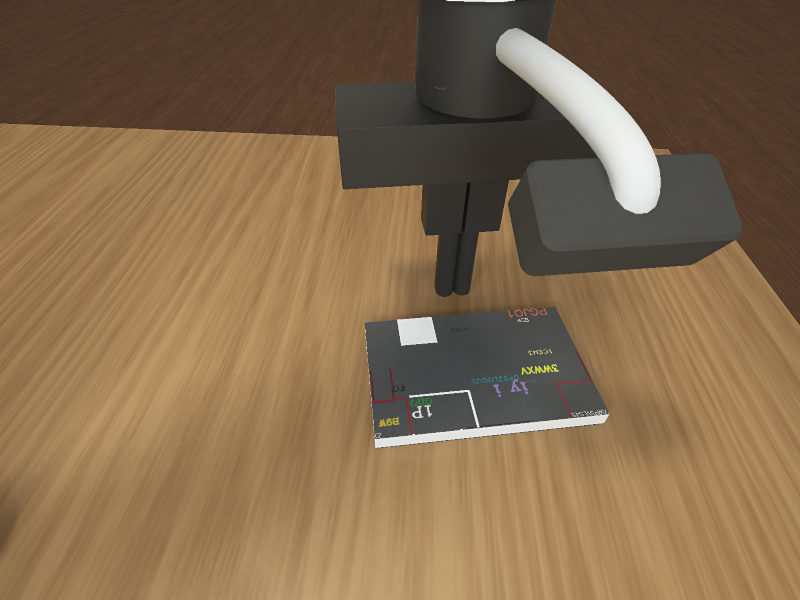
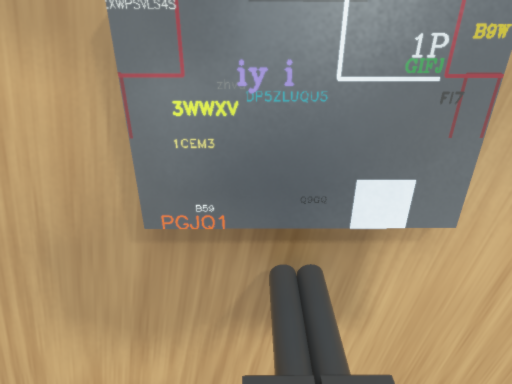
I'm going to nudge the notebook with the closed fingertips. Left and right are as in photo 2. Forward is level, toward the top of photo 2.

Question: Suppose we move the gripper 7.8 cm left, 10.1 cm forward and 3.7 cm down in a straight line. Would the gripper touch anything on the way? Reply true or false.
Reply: true
